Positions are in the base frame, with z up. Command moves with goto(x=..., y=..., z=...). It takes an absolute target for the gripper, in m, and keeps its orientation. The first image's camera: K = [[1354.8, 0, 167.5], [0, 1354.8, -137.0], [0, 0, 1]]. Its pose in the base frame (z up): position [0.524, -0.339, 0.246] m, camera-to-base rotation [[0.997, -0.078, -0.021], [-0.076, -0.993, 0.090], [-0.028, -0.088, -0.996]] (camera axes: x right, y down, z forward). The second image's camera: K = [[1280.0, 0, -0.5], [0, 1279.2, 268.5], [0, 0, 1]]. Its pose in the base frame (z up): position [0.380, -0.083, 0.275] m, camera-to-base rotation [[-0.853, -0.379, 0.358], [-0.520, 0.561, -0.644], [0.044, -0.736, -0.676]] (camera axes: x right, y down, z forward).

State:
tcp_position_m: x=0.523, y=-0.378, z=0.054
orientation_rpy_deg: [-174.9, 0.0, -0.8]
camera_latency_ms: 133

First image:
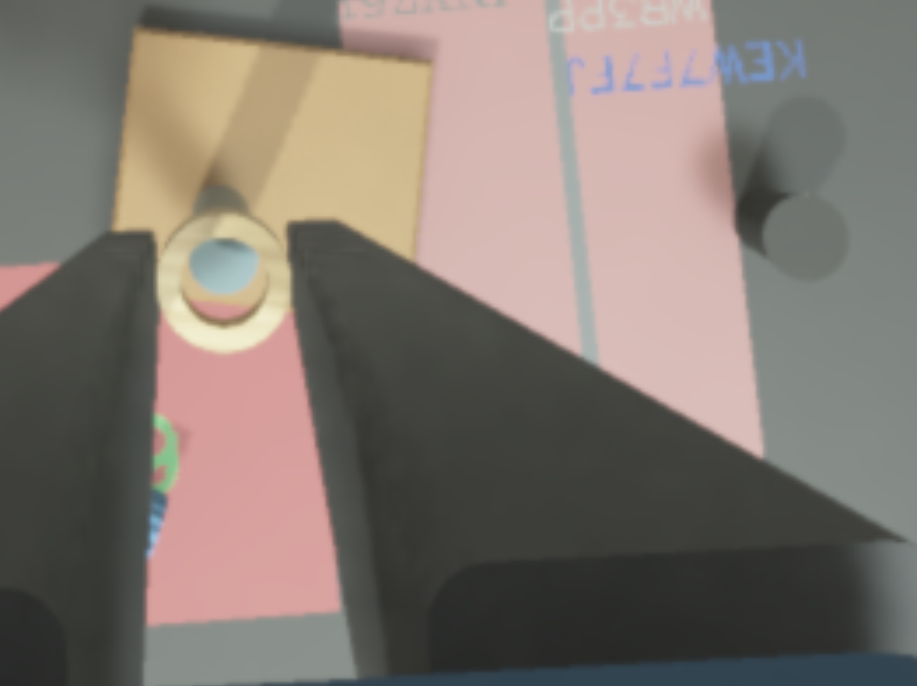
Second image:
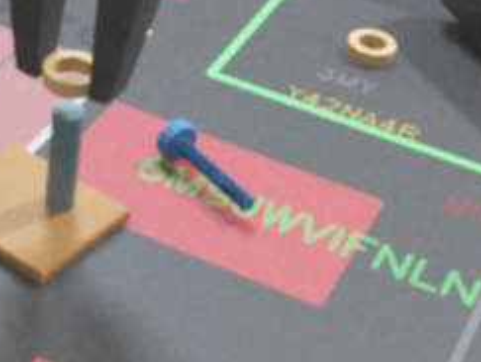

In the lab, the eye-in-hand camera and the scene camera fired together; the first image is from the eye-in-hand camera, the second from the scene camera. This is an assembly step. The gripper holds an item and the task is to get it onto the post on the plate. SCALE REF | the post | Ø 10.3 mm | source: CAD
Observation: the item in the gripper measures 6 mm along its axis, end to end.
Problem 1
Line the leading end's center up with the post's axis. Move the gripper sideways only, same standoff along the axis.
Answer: goto(x=0.523, y=-0.378, z=0.054)
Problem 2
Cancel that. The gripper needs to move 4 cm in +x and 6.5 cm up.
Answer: goto(x=0.563, y=-0.378, z=0.119)
